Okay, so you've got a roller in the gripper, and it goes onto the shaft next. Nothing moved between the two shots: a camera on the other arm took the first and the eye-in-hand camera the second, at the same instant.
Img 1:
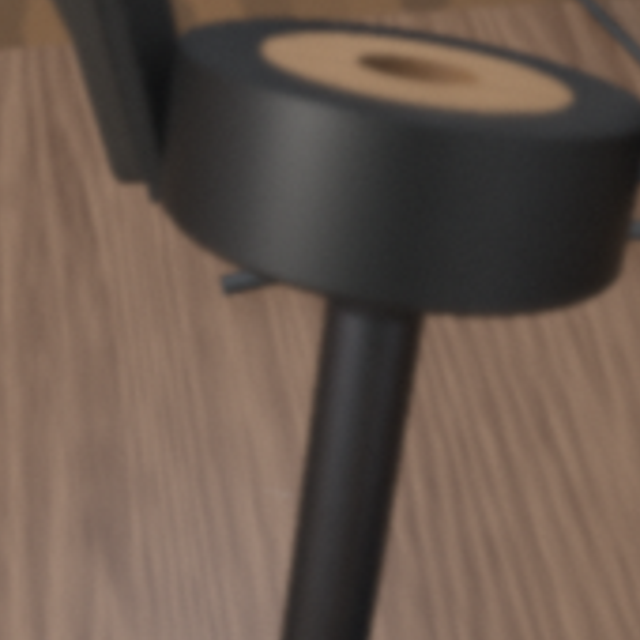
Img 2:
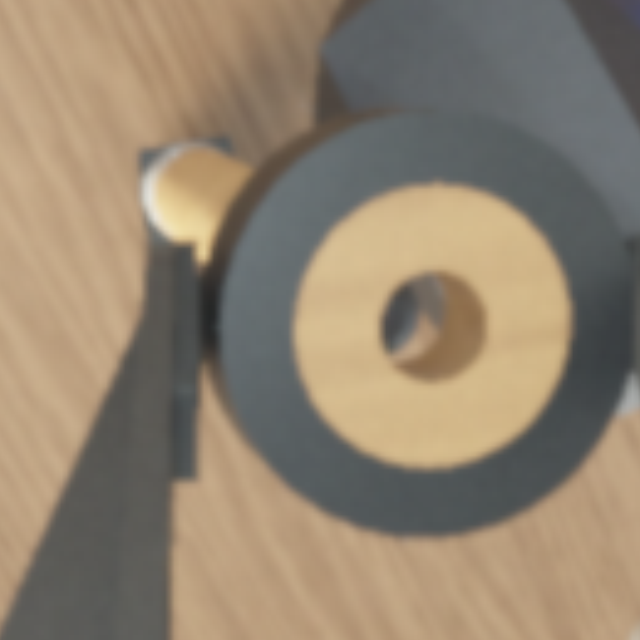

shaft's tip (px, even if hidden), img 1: [379, 280]
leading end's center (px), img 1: [391, 231]
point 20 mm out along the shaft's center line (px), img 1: [413, 34]
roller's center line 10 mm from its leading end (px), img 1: [411, 109]
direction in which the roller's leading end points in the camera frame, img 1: [-0.13, 0.94, 0.31]
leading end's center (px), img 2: [394, 309]
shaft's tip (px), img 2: [382, 318]
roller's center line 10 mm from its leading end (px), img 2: [423, 322]
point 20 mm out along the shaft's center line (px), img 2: [438, 356]
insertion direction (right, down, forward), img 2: [-0.17, -0.15, 0.97]
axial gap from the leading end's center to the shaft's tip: 3.7 mm
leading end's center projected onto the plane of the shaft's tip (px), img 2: [384, 303]
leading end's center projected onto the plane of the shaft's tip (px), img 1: [384, 274]
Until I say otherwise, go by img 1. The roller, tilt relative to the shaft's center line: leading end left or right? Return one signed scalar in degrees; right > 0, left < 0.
-1
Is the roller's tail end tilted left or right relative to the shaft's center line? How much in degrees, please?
right, 1 deg
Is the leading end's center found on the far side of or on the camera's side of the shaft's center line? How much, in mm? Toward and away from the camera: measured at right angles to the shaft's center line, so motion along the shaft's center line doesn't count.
far side, 1.4 mm
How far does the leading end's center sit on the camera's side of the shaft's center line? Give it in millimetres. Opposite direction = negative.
-1.4
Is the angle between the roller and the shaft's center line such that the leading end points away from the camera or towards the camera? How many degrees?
towards, 2 deg
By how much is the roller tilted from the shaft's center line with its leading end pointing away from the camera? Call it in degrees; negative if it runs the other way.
-2
